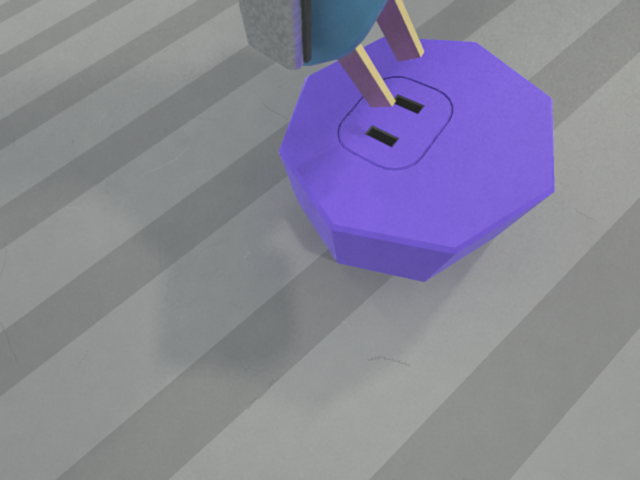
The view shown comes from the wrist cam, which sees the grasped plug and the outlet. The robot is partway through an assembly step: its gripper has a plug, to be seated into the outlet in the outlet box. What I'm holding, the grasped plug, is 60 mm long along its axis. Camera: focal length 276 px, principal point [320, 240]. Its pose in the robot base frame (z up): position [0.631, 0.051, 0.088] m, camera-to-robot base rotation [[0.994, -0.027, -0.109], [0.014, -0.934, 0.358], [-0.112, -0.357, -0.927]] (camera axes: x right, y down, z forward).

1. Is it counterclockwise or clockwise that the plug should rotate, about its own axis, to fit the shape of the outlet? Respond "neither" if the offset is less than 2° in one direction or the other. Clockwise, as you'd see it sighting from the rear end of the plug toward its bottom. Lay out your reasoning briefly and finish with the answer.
Across its bottom, its midline runs from [381, 108] to [412, 55]
Matched to the outlet, that would run from [381, 108] to [413, 55]
So it's rolled about 0°
=> neither
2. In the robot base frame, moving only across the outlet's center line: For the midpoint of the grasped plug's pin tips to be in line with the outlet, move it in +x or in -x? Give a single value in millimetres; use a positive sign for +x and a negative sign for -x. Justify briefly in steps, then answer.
Move right ≈ 1.0 mm, along [0.98, -0.21, 0.00]
Move away from the camera ≈ 0.2 mm, along [0.21, 0.98, 0.00]
x: 1.0 × 0.98 + 0.2 × 0.21 = 1.0 mm
=> 1.0
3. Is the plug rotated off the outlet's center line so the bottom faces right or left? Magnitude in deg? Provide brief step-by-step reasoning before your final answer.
Bottom at [397, 81]
10 mm back along its center line: [375, 43]
If it were straight, that would be at [405, 35]
The difference has a component of 28.0 px left
At about 5.12 px/mm, that's 28.0 / 5.12 = 5.5 mm
Its rear end leans asin(5.5 / 10) = 33° that way, so its bottom points right
=> 33° right
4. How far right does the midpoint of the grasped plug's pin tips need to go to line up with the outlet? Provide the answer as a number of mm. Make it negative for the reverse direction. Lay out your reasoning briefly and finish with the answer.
Bottom at [397, 81], outlet at [394, 119]
Gap along the axis ≈ 11.4 mm
Pushed straight in, it lands at [391, 119]
Its miss has a component of 3.8 px left
Scale that way ≈ 3.85 px/mm
Offset = 3.8 / 3.85 = 1.0 mm
=> 1.0
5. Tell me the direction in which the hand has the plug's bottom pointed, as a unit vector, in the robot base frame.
[0.54, -0.11, -0.84]
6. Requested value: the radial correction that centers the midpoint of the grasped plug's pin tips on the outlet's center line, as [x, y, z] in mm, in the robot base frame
[1.0, 0.0, 0.0]
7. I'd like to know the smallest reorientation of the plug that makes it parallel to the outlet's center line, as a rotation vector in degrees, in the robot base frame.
[7, 33, 0]
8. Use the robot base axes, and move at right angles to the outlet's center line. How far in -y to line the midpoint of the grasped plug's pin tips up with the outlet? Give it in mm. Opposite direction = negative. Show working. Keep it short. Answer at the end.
Move right ≈ 1.0 mm, along [0.98, -0.21, 0.00]
Move away from the camera ≈ 0.2 mm, along [0.21, 0.98, 0.00]
y: 1.0 × -0.21 + 0.2 × 0.98 = 0.0 mm
=> 0.0
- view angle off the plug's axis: 58°
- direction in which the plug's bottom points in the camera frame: [0.63, 0.38, 0.68]
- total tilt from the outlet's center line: 33°
